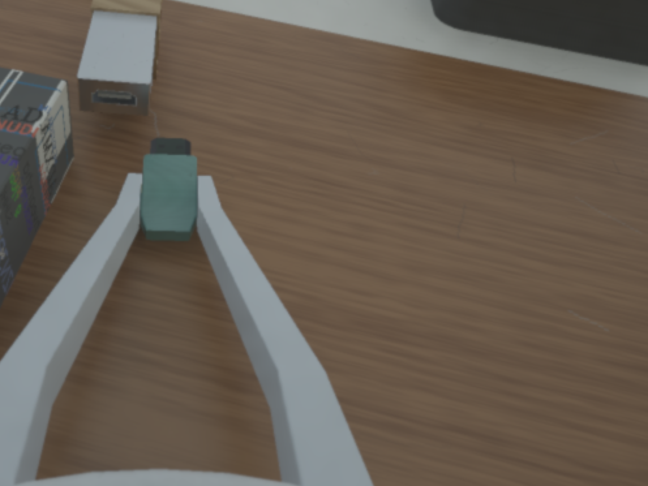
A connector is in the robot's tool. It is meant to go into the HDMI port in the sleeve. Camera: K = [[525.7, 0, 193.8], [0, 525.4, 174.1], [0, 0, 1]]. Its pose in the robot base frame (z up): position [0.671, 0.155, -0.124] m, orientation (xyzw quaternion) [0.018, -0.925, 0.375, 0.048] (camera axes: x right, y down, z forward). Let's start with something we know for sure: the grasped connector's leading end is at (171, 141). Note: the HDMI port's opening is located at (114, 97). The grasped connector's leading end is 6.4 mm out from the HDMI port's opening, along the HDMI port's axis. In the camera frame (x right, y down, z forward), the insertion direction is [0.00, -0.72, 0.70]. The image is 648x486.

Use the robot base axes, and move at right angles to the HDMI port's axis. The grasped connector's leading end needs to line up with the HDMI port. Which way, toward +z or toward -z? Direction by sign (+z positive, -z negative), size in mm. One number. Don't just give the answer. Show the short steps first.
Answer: Move to the right ≈ -20.8 mm, along [-1.00, 0.00, -0.04]
Move away from the viewer ≈ -11.5 mm, along [0.04, 0.00, -1.00]
z: -20.8 × -0.04 + -11.5 × -1.0 = 12.3 mm
So: 12.3

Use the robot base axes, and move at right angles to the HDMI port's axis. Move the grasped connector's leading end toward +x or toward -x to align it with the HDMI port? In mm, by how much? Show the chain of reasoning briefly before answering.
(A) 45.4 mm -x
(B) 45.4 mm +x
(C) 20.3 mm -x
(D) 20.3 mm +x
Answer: Move to the right ≈ -20.8 mm, along [-1.00, 0.00, -0.04]
Move away from the viewer ≈ -11.5 mm, along [0.04, 0.00, -1.00]
x: -20.8 × -1.0 + -11.5 × 0.04 = 20.3 mm
So: D

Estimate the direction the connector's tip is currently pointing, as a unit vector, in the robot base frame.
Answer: [0.01, -1.00, 0.07]

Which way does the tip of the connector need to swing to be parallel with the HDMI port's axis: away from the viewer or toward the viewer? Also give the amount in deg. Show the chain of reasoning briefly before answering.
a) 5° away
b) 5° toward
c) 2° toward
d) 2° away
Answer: If it were straight, the connector would be seen about 42° from end-on
It's seen about 47° from end-on
Its tail end leans 47 - 42 = 5° away from the viewer, so its tip points toward the viewer
So: a

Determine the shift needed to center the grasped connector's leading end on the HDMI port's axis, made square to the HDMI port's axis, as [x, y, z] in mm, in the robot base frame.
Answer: [20.3, 0.0, 12.4]

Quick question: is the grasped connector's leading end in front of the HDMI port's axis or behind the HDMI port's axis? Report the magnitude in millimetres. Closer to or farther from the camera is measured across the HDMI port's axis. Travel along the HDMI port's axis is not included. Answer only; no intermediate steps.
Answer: 11.5 mm behind

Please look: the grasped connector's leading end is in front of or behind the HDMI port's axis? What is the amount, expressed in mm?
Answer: 11.5 mm behind
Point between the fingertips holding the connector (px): (169, 186)
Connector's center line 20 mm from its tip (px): (169, 186)
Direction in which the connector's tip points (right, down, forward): [0.00, -0.77, 0.64]
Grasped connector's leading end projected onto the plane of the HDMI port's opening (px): (171, 129)
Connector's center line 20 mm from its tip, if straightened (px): (169, 183)
